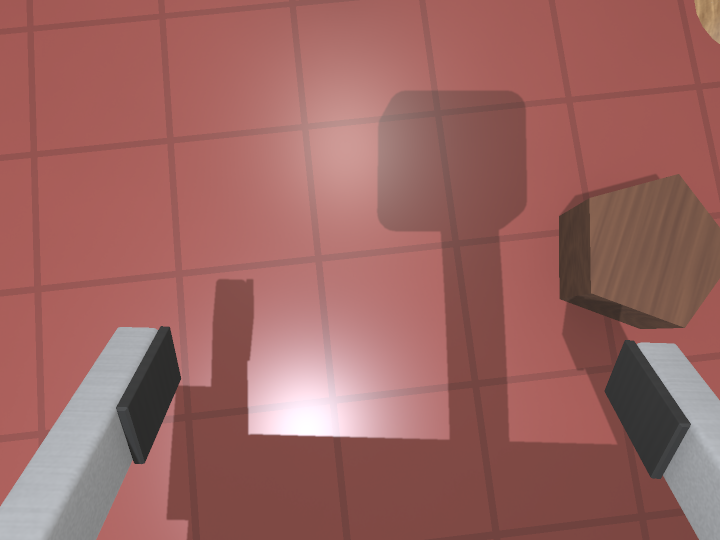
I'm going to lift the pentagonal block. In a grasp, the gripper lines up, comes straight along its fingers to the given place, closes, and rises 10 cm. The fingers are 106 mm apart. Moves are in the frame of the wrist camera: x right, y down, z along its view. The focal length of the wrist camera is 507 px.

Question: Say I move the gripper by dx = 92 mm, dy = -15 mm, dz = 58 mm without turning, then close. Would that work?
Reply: Yes

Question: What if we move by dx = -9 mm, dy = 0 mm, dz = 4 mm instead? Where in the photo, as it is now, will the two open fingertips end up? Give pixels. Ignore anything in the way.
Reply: (148, 349) and (570, 362)

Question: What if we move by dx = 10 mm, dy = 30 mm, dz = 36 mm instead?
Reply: (249, 429) and (587, 439)
